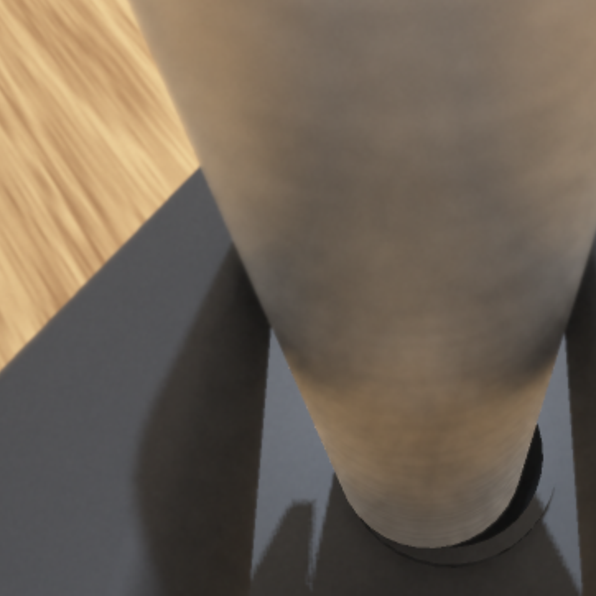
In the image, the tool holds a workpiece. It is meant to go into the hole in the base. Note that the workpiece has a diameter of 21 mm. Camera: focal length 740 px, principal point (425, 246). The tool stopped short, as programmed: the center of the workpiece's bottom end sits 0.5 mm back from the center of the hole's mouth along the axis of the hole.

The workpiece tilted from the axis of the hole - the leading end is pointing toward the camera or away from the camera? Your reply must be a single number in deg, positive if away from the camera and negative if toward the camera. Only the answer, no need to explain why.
-0.3
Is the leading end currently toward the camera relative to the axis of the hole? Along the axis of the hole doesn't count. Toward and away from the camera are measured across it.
Yes
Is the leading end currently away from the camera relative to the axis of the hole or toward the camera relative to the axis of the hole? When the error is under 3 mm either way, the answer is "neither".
neither
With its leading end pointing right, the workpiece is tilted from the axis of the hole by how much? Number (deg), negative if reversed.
2.0
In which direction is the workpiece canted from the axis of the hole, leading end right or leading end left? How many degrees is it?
Right, 2.0°
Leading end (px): (429, 449)
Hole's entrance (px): (449, 447)
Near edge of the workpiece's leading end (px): (419, 547)
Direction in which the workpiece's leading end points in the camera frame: [0.02, 0.54, 0.84]
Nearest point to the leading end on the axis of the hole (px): (449, 446)
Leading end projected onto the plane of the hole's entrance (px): (429, 450)
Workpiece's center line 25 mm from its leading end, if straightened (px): (433, 359)
